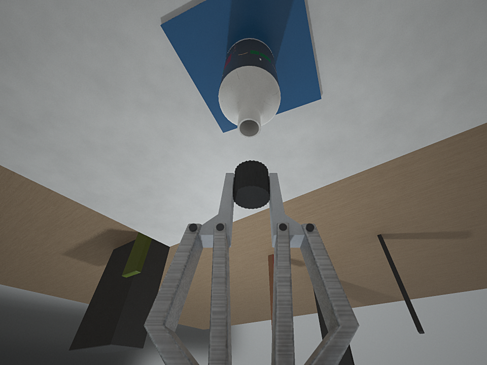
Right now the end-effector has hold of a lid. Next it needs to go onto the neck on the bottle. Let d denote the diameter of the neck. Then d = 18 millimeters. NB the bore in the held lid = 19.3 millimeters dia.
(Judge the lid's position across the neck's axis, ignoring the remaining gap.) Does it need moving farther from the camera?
No.
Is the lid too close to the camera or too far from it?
Too far
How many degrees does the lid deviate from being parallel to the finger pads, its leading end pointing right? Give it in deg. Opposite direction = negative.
0
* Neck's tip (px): [249, 128]
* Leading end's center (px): [251, 172]
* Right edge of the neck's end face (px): [261, 128]
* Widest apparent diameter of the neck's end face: 24 px
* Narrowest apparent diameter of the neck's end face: 20 px
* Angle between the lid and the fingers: 0 degrees
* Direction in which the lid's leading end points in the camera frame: [0.00, -0.74, 0.67]
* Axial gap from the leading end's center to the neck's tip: 0.0273 m
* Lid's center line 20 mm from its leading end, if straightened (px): [251, 193]
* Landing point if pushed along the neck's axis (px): [251, 149]
